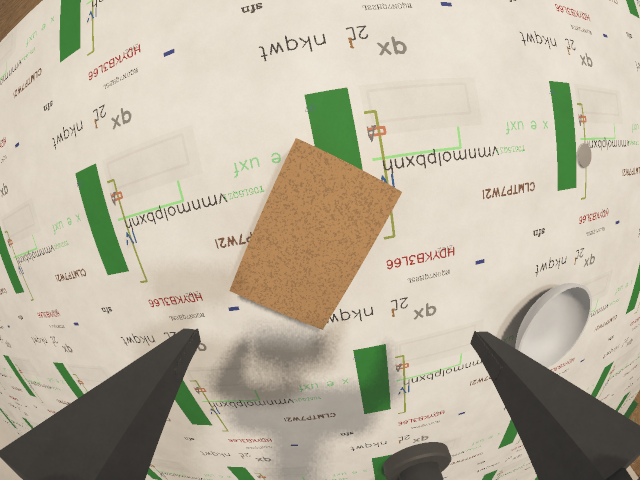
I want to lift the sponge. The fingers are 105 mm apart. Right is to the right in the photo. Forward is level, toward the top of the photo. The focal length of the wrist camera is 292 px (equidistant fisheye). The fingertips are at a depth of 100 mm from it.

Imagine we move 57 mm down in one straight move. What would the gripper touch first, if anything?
Nothing

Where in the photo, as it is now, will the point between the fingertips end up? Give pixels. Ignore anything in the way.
[333, 275]

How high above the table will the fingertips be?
49 mm

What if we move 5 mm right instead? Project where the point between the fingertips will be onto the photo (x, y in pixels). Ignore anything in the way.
[356, 343]

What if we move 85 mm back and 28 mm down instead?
[332, 420]
